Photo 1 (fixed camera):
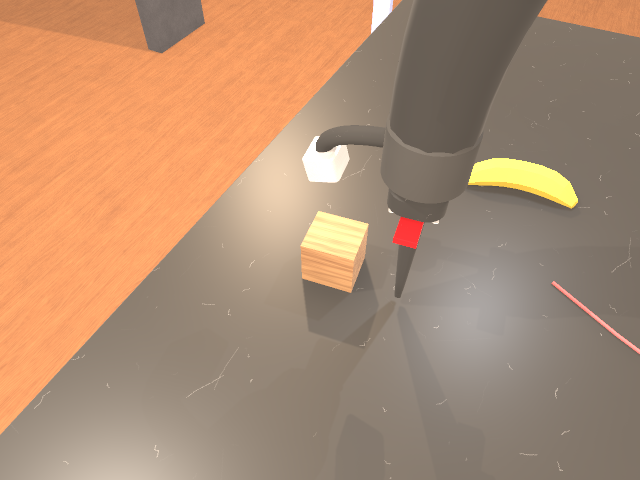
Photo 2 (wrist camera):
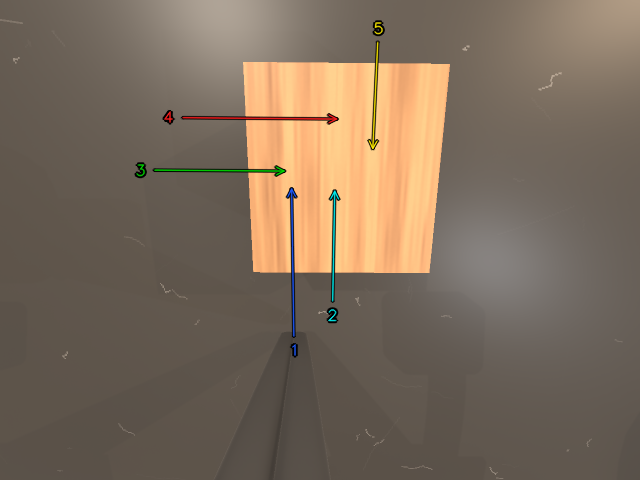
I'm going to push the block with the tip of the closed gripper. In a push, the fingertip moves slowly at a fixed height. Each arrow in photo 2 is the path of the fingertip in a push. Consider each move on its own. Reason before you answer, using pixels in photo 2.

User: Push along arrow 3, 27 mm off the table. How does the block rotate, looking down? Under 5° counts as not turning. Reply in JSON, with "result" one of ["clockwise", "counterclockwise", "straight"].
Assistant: Center of mass: (337, 172)
Path: (154, 170) to (284, 171)
The line of the push goes through the center of mass.
That leaves almost no lever to turn it.
Answer: {"result": "straight"}

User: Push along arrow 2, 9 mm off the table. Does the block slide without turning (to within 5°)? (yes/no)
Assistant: Center of mass: (337, 172)
Path: (332, 301) to (334, 191)
The line of the push goes through the center of mass.
That leaves almost no lever to turn it.
Answer: yes
